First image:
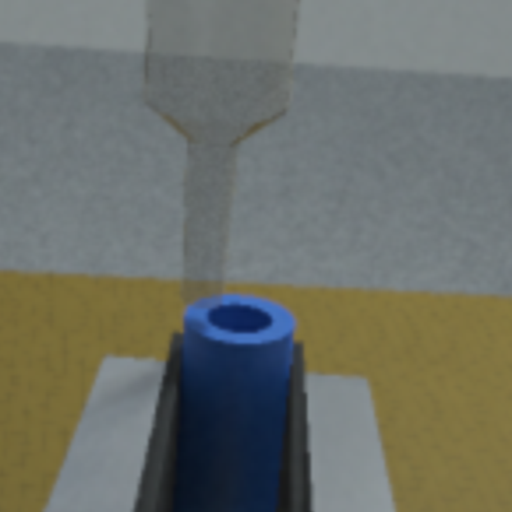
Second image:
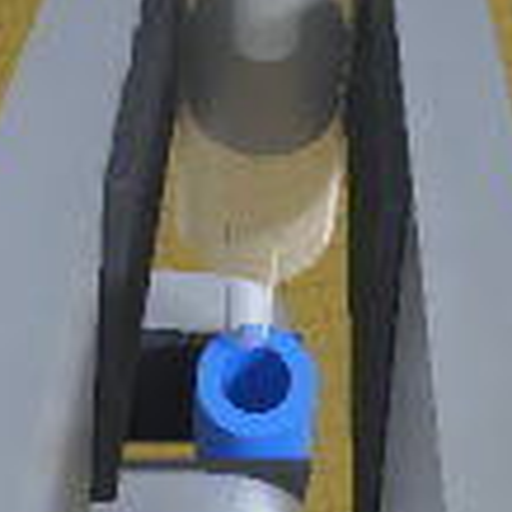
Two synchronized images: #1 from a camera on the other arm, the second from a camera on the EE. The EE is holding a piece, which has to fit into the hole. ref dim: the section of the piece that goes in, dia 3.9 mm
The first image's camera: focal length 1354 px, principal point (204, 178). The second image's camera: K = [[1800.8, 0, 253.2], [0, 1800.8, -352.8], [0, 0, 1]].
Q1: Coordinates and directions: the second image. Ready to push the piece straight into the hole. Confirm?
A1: Not yet. Shift the piece 0.9 mm to the right and 3.0 mm nearer to the camera. Then push it straight in.
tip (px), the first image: (202, 300)
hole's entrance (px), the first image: (239, 318)
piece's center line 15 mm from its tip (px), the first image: (214, 118)
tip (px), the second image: (246, 329)
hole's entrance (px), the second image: (255, 378)
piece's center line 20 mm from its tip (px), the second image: (256, 182)
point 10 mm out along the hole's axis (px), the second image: (260, 310)
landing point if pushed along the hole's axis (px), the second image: (245, 340)
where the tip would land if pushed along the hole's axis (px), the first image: (200, 318)
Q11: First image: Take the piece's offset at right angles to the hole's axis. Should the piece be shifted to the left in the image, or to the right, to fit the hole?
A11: It should be shifted to the right.
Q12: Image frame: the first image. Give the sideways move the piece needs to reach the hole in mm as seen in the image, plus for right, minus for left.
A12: +3.0 mm
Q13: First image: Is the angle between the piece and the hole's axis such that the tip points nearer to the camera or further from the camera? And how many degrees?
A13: 0 deg
